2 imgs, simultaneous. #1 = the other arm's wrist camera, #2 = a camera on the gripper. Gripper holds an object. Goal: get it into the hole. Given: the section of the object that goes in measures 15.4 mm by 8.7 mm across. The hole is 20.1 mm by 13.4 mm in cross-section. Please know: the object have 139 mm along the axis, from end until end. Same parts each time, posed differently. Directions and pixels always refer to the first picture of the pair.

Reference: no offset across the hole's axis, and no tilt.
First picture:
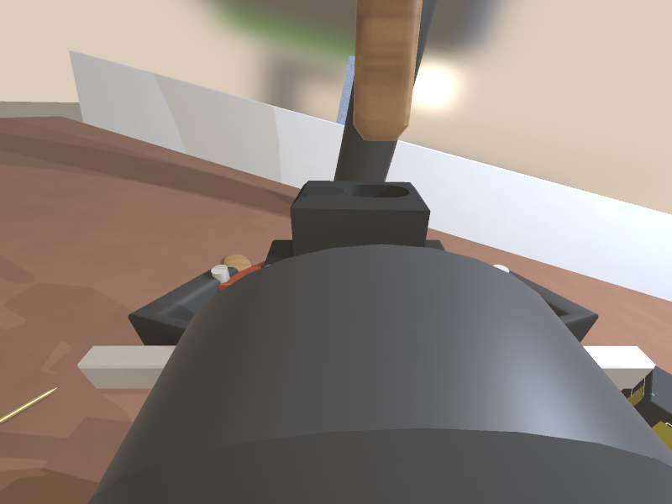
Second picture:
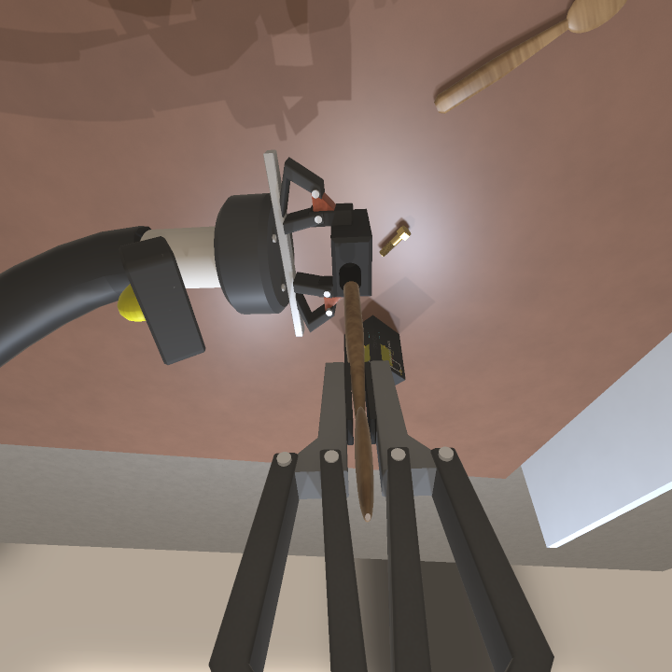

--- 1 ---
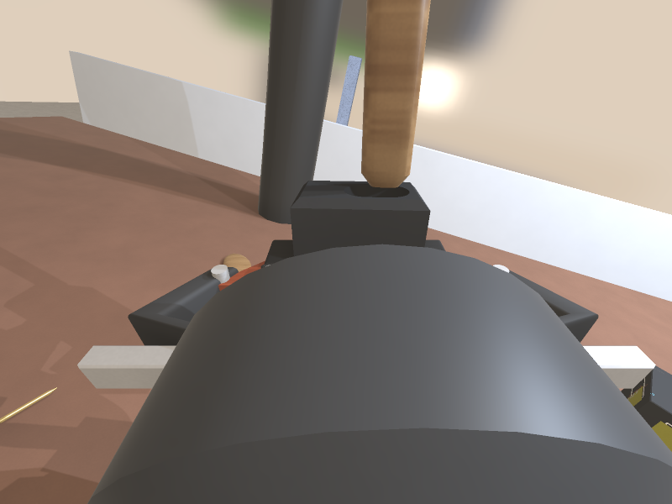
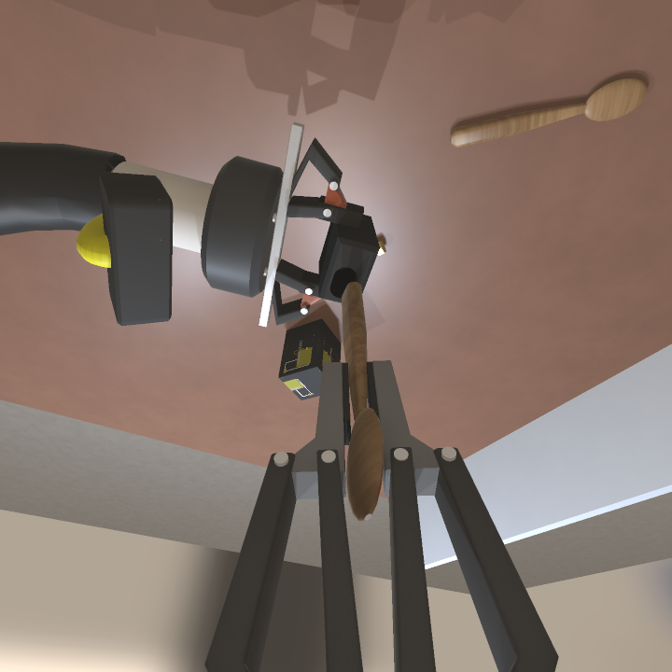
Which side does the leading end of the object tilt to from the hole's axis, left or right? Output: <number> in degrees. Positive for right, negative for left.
0
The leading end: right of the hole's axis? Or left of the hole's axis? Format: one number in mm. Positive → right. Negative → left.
2.4
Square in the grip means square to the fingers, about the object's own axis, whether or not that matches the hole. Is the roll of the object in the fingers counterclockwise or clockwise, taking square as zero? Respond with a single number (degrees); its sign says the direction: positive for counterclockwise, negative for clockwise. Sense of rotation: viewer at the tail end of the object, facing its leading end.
-24
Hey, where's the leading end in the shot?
(384, 185)
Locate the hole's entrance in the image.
(376, 190)
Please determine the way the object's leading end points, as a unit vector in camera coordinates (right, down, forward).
[0.00, 0.87, 0.50]

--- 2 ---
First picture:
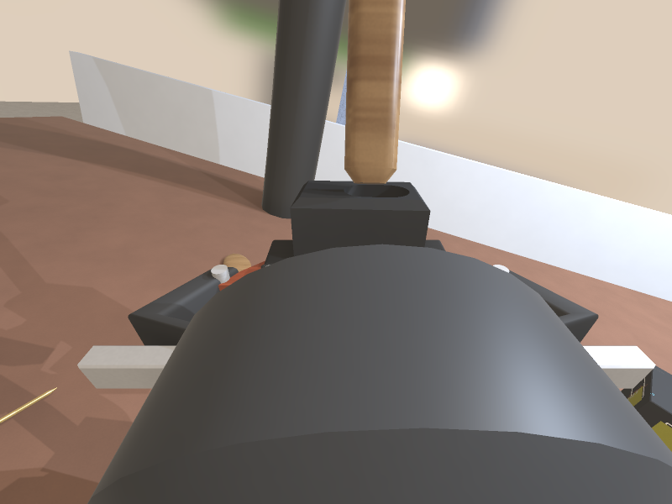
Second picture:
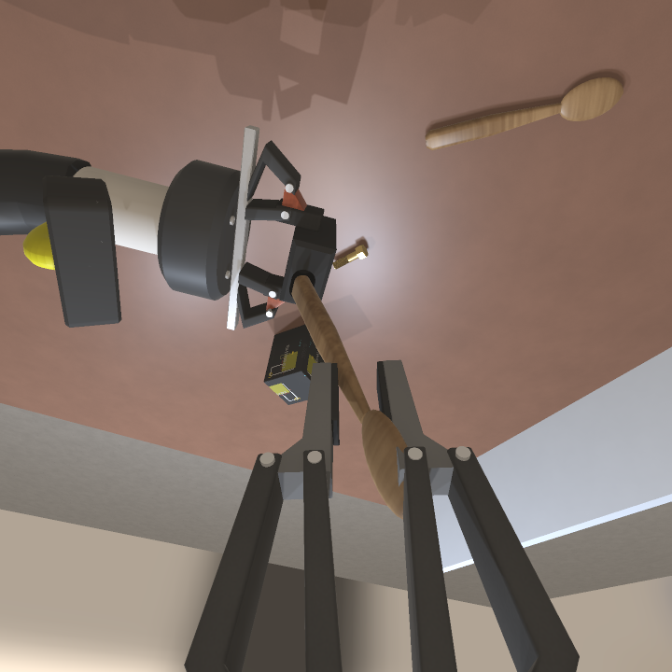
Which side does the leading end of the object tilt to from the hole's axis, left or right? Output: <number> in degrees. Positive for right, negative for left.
1
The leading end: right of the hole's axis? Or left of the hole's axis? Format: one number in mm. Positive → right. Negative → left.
-2.1
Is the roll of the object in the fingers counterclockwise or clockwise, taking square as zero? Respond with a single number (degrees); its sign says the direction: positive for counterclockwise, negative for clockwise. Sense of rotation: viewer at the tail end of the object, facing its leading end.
-18
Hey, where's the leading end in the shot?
(369, 183)
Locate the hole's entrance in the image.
(376, 190)
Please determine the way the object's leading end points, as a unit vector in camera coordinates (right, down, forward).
[-0.02, 0.99, 0.15]

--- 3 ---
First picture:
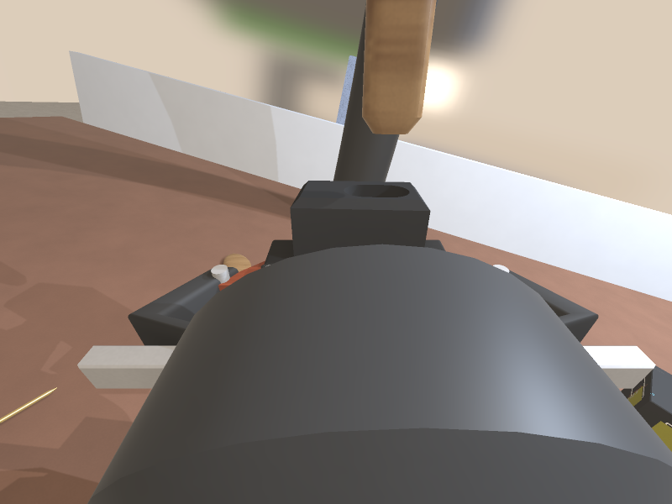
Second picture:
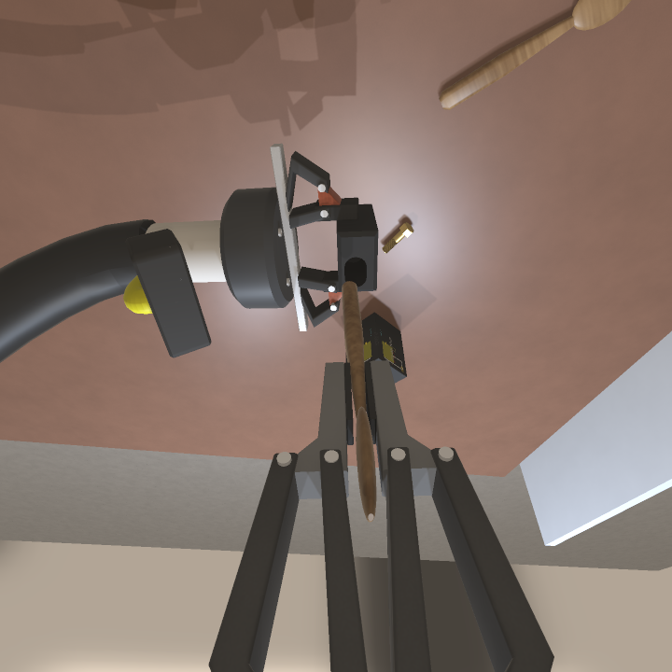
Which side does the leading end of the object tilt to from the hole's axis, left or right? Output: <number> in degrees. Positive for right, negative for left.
0
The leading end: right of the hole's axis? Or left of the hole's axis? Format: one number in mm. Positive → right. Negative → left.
2.7
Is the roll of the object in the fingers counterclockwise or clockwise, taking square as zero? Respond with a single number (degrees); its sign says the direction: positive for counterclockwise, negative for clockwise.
0
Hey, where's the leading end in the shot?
(390, 133)
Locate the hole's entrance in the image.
(376, 190)
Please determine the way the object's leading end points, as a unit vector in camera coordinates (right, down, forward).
[0.00, 0.89, 0.46]

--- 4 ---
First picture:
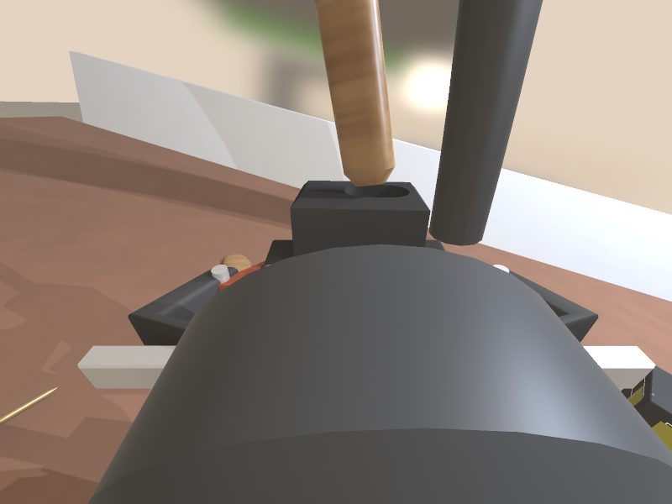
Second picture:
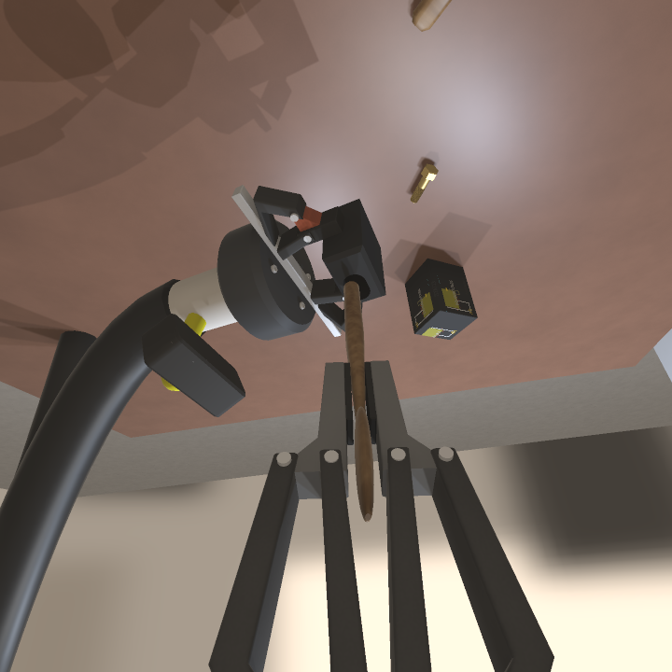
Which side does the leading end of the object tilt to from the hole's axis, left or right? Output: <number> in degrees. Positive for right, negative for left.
11
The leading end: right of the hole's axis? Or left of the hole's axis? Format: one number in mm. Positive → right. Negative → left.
-1.8
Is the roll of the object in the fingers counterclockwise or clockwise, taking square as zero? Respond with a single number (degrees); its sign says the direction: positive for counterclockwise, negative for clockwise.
-1
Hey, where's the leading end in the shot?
(370, 183)
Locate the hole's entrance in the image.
(376, 190)
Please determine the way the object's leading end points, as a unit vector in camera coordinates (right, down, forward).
[0.18, 0.91, 0.38]
